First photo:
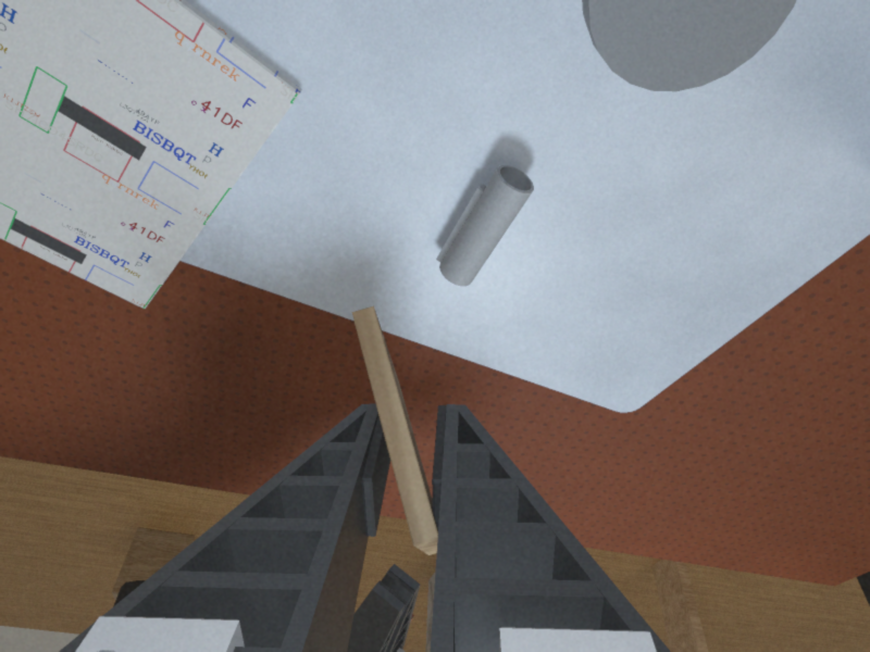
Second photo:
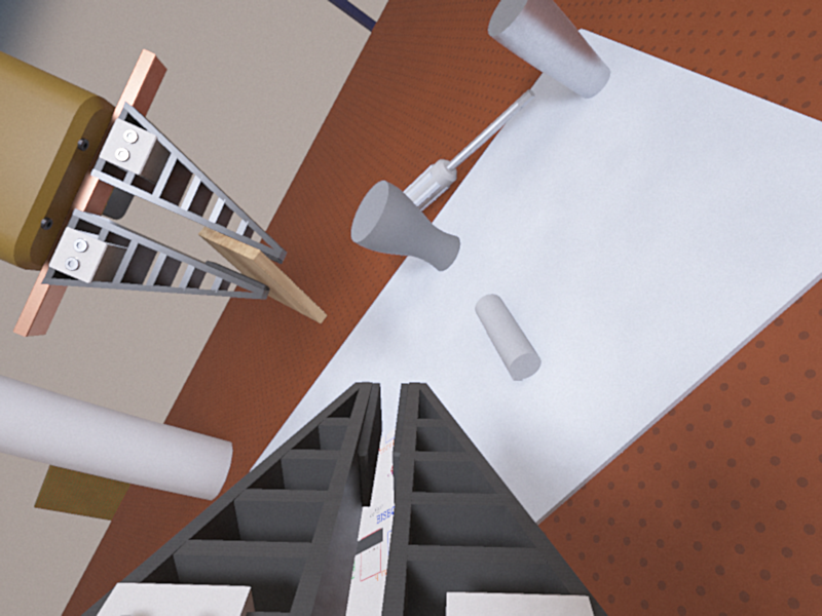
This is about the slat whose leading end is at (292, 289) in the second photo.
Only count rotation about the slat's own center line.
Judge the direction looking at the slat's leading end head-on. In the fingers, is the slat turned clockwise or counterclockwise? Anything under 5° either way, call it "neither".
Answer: clockwise
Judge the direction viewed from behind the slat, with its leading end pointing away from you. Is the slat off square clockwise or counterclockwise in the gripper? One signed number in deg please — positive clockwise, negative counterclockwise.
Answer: -18
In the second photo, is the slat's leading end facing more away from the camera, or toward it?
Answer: toward
